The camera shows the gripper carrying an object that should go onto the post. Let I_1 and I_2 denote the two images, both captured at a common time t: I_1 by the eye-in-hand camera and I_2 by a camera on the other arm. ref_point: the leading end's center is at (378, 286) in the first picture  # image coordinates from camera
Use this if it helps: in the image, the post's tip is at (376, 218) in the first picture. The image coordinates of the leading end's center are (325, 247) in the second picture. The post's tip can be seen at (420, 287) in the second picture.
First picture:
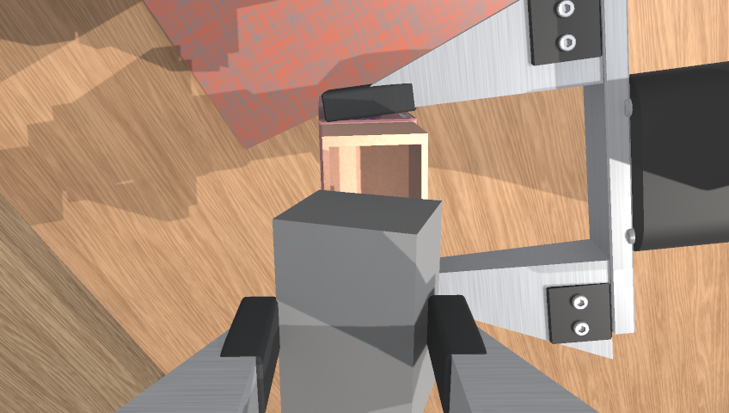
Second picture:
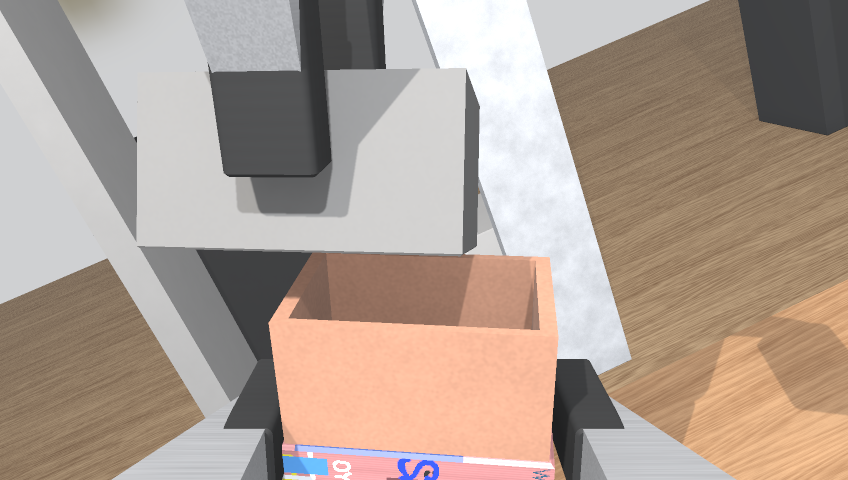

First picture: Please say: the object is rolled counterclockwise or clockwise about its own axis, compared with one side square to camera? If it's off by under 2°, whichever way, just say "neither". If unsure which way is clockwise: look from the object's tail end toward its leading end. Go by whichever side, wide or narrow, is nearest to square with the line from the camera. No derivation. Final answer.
counterclockwise
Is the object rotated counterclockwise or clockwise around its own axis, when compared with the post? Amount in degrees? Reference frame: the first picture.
clockwise, 1°
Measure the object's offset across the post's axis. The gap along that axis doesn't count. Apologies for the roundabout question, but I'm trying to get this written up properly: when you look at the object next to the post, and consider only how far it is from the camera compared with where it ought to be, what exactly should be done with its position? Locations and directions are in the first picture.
Move it closer to the camera
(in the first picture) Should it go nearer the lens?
Yes
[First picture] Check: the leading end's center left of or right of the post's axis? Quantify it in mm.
left, 4 mm
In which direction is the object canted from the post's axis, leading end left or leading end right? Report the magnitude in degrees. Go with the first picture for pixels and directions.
right, 22°
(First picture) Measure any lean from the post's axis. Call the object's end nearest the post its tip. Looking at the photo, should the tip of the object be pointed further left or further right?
It should be pointed further left.
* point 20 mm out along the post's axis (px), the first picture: (385, 245)
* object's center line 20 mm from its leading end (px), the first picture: (350, 322)
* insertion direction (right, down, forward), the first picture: [-0.07, -0.26, 0.96]
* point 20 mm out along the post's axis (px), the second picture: (418, 167)
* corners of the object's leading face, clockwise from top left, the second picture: (136, 248), (227, 241), (476, 247), (462, 256)
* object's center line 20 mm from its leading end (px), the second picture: (326, 121)
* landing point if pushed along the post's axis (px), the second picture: (328, 282)
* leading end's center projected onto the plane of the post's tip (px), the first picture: (375, 276)
